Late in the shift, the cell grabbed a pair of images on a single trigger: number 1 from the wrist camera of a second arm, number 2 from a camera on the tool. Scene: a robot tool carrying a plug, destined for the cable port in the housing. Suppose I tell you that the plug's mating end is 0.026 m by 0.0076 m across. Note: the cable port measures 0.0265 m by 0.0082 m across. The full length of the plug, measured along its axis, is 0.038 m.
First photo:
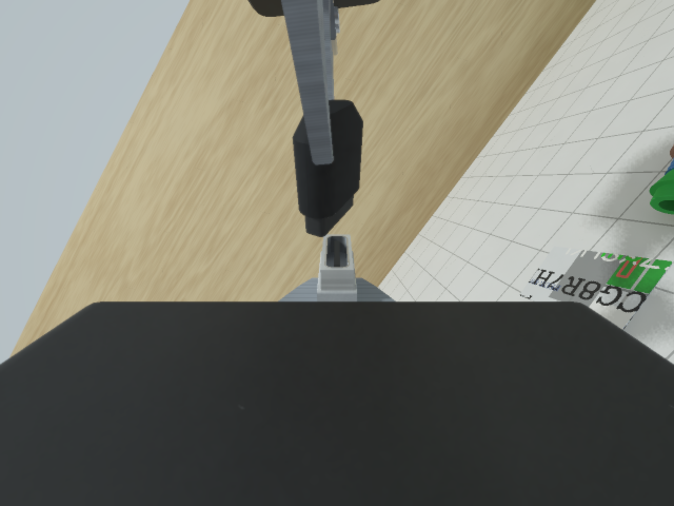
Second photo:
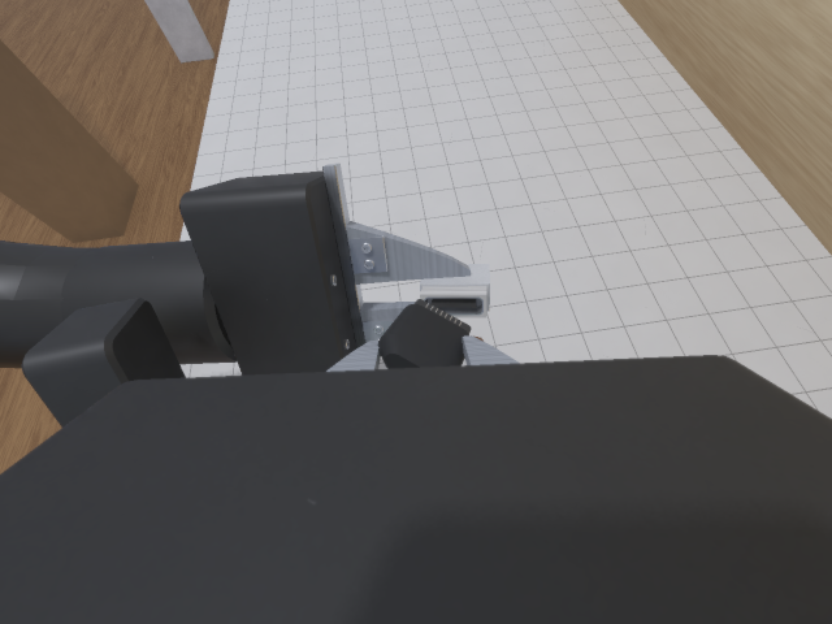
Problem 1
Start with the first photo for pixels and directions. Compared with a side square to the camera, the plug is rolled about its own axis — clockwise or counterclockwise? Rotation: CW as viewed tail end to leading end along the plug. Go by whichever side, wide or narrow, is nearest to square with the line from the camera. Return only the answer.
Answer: clockwise

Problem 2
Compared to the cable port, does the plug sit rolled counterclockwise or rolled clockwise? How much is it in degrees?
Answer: 27° clockwise

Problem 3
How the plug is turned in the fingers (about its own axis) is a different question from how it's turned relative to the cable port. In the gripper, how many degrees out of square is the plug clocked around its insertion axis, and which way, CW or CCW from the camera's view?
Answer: 24° CW

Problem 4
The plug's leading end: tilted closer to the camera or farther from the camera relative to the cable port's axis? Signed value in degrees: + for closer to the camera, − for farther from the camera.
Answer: -11

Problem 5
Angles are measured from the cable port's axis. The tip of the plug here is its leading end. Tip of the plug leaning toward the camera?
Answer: No

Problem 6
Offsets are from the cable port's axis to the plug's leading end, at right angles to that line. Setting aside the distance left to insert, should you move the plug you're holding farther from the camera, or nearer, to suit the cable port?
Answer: Farther
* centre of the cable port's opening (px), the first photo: (337, 250)
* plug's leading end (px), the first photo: (331, 217)
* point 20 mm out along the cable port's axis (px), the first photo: (337, 203)
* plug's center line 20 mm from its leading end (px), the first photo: (330, 165)
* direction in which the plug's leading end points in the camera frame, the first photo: [-0.01, 0.78, 0.63]
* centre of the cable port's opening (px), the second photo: (453, 306)
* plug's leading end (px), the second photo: (441, 318)
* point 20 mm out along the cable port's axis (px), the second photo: (449, 328)
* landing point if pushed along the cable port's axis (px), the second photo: (445, 302)
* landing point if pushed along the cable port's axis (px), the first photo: (331, 254)

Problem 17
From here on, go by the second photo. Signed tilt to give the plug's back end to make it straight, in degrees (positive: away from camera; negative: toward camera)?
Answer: -3°
